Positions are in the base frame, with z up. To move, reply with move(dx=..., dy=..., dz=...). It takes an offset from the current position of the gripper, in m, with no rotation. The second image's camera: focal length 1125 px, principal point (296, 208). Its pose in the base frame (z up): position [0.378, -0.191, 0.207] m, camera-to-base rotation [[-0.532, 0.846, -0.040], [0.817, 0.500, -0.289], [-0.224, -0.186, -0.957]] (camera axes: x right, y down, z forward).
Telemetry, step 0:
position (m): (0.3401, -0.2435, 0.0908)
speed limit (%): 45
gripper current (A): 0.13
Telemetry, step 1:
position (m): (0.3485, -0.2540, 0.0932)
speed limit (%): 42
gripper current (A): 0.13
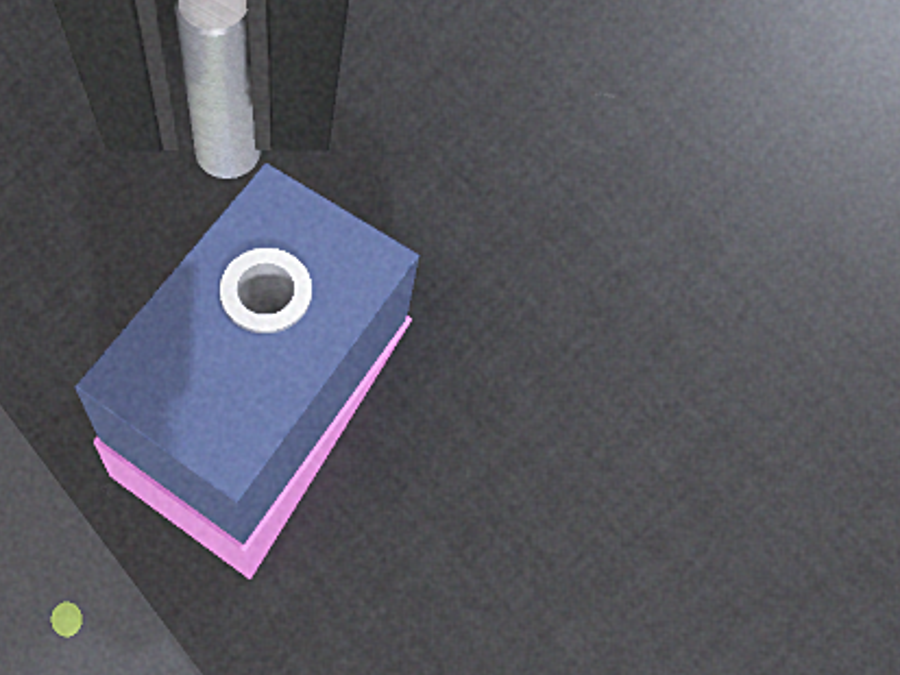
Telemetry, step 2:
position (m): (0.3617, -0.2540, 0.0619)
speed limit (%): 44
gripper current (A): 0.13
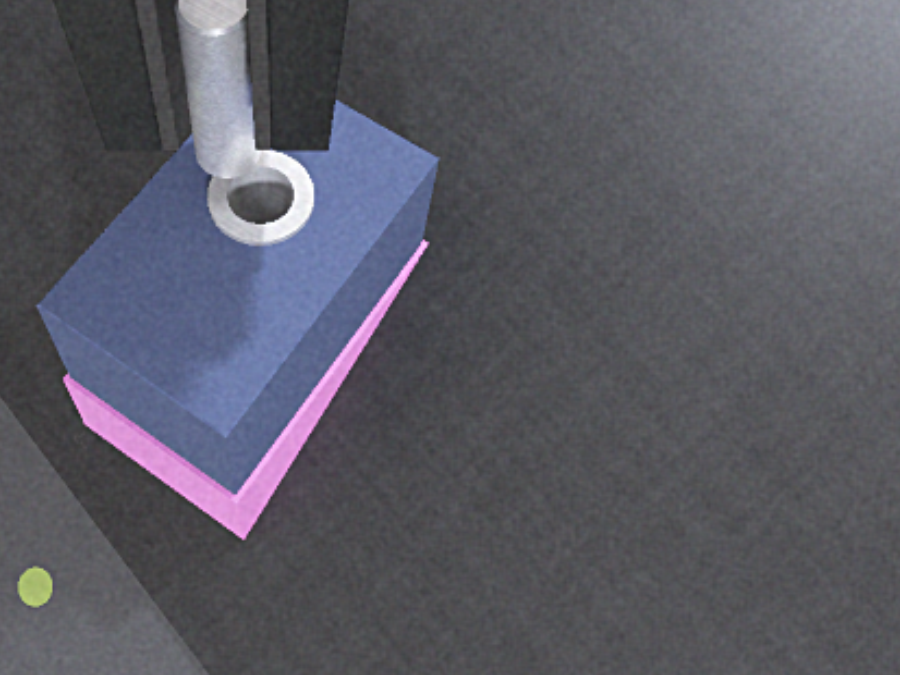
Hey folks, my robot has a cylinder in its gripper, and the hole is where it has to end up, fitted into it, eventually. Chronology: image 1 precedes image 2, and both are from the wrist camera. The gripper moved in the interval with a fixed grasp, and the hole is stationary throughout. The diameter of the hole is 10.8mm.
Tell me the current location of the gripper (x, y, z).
(0.3617, -0.2540, 0.0619)
